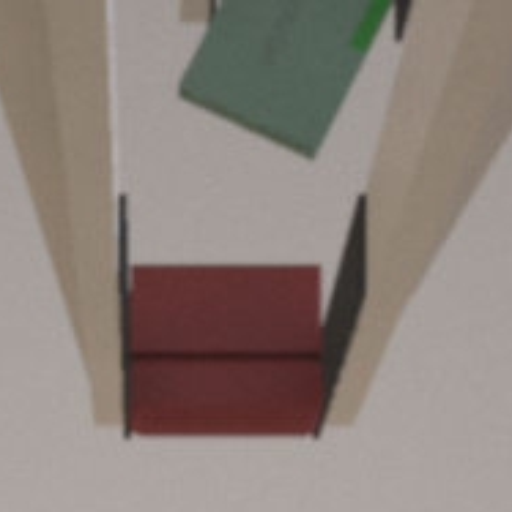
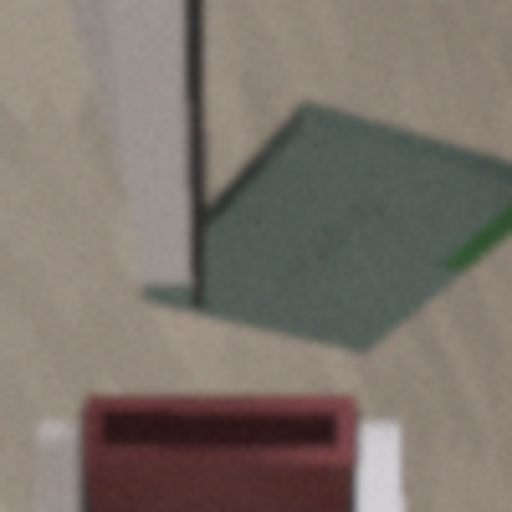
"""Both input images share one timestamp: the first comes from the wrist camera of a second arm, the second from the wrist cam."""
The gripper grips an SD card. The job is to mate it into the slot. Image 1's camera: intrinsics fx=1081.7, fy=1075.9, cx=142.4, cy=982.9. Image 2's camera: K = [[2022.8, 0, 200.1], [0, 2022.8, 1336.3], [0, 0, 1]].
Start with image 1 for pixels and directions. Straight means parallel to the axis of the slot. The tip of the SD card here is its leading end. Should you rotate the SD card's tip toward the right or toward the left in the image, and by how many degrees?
Toward the right, 26°
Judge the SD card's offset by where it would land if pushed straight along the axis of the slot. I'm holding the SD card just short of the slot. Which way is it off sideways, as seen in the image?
Right.
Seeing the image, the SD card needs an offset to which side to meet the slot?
The left
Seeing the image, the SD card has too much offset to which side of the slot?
The right
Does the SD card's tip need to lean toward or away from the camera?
It needs to lean away from the camera.
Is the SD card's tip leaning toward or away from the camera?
It's leaning toward the camera.
